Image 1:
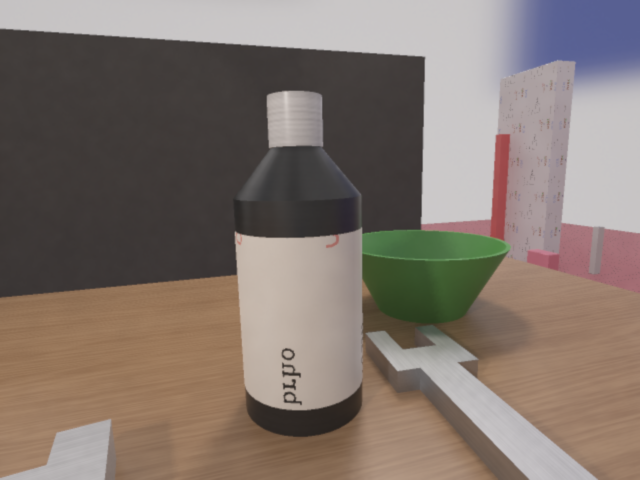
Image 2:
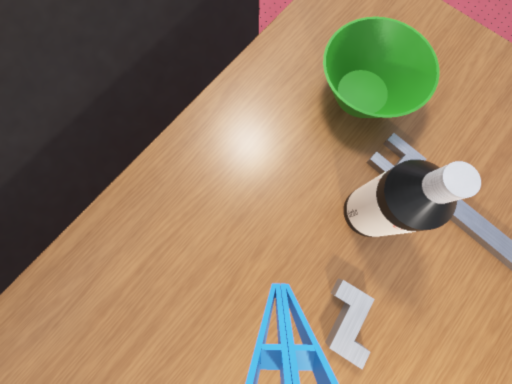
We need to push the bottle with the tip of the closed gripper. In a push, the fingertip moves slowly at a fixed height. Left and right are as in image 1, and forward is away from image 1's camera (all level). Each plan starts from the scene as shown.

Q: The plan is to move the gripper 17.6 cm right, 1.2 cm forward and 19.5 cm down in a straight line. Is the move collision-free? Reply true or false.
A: false

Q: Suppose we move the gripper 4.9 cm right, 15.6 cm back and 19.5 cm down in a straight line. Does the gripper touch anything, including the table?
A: No.

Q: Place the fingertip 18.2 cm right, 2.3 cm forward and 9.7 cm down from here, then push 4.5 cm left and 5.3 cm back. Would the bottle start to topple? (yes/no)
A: yes

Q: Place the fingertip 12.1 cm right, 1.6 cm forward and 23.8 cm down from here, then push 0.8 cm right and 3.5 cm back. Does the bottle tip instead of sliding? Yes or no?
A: No
